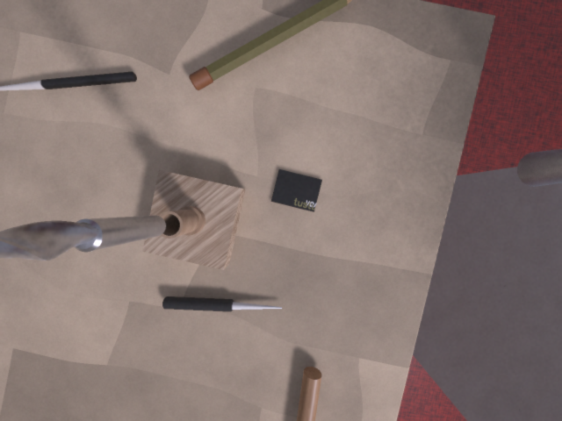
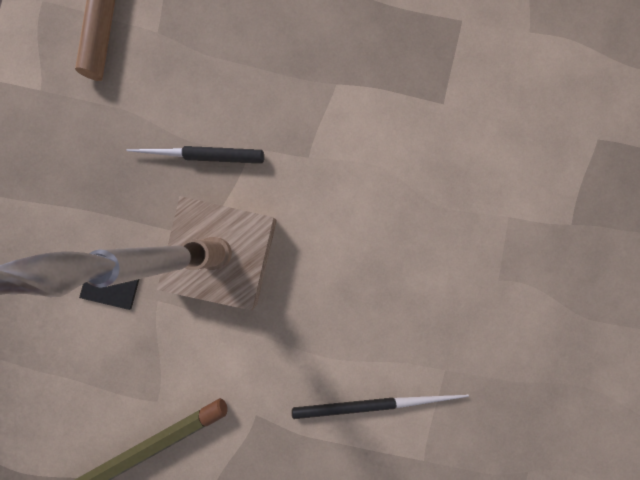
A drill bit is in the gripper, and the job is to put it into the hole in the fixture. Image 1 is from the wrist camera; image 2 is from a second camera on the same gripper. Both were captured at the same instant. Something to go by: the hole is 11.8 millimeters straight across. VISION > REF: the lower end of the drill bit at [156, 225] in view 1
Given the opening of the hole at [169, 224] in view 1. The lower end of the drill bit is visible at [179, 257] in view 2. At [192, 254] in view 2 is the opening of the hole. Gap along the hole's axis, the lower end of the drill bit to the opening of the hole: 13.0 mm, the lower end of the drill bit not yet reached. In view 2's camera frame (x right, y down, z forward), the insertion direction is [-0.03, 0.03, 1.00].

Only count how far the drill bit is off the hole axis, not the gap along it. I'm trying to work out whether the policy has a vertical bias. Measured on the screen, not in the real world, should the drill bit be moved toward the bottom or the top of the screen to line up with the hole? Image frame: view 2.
Top
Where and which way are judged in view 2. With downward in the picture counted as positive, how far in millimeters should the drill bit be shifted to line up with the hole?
-1 mm
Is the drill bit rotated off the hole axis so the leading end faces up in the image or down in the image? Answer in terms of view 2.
Up
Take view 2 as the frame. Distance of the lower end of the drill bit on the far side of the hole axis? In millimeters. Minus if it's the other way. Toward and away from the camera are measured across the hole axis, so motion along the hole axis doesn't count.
0
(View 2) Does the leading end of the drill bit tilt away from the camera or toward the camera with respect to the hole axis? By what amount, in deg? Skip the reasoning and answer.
Toward, 2 deg
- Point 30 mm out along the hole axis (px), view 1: [134, 232]
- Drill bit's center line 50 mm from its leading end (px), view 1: [62, 238]
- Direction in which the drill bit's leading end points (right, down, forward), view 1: [-0.01, -0.01, 1.00]
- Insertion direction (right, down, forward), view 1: [0.02, -0.04, 1.00]
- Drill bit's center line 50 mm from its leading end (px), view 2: [74, 272]
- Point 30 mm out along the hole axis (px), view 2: [157, 256]
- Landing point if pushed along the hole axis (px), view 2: [192, 256]
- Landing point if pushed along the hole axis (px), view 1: [169, 223]
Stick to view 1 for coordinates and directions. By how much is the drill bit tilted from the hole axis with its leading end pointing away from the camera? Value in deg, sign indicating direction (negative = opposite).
2
